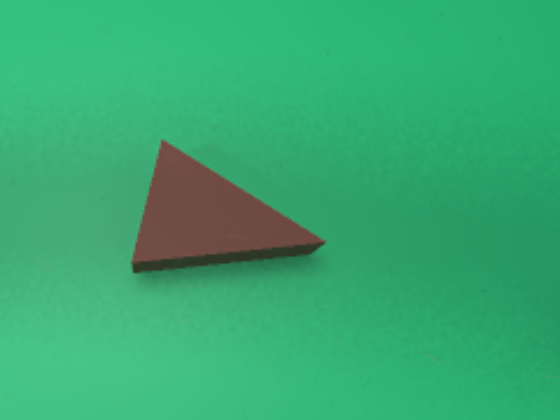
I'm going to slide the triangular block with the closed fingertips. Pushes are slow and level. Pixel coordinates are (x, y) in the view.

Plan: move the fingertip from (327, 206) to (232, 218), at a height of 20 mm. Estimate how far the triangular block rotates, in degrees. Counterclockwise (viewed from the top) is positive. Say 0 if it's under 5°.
-35
